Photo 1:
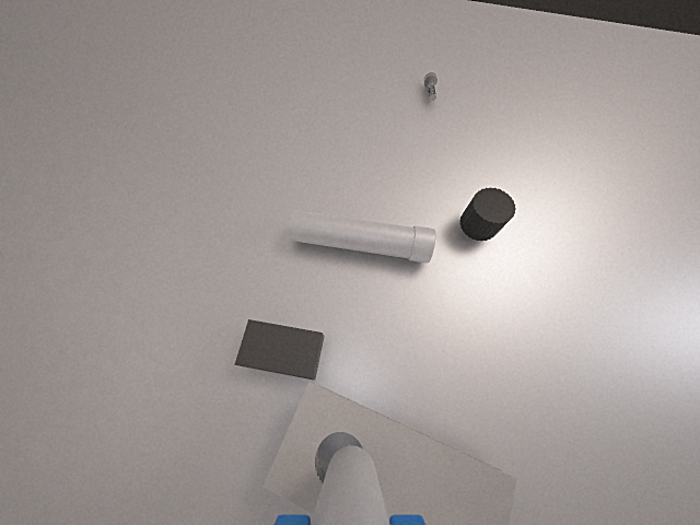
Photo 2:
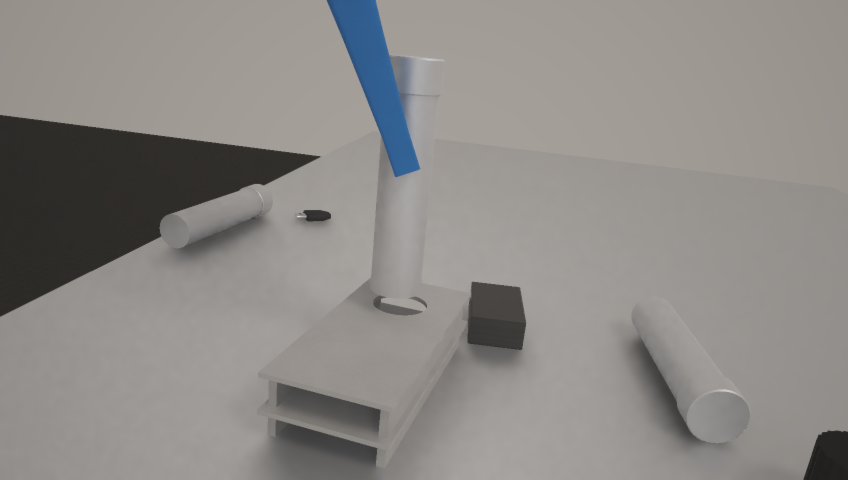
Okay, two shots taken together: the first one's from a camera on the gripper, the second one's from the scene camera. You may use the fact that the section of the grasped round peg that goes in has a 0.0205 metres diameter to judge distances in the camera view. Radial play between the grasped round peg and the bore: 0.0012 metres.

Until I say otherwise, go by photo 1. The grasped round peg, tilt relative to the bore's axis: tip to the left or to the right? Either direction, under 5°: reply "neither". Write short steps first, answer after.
Tip at (351, 473)
30 mm back along its center line: (351, 499)
If it were straight, that would be at (352, 499)
The difference has a component of 1.1 px to the left
At about 3.05 px/mm, that's 1.1 / 3.05 = 0.4 mm
Its rear end leans asin(0.4 / 30) = 1° that way, so its tip points to the right
Final answer: neither
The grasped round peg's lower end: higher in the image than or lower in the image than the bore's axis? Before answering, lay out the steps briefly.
Tip at (351, 473), bore at (340, 460)
Gap along the axis ≈ 8.8 mm
Pushed straight in, it lands at (351, 468)
Its miss has a component of 7.6 px toward the bottom of the picture
Scale that way ≈ 2.63 px/mm
Offset = 7.6 / 2.63 = 2.9 mm
Final answer: Lower
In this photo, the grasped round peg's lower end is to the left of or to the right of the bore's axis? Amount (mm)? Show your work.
Tip at (351, 473), bore at (340, 460)
Gap along the axis ≈ 8.8 mm
Pushed straight in, it lands at (351, 468)
Its miss has a component of 11.4 px to the right
Scale that way ≈ 2.22 px/mm
Offset = 11.4 / 2.22 = 5.1 mm
Final answer: 5.1 mm right
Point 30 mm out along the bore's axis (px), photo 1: (337, 480)
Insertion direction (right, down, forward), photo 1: [0.00, 0.39, 0.92]
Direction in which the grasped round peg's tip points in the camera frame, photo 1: [0.01, 0.38, 0.92]
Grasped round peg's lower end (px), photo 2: (395, 288)
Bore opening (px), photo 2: (400, 303)
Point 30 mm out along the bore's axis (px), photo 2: (406, 236)
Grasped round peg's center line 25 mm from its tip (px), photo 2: (400, 230)
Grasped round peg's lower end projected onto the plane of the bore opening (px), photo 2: (393, 308)
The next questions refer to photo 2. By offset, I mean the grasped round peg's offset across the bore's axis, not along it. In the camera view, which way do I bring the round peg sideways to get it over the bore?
To the right
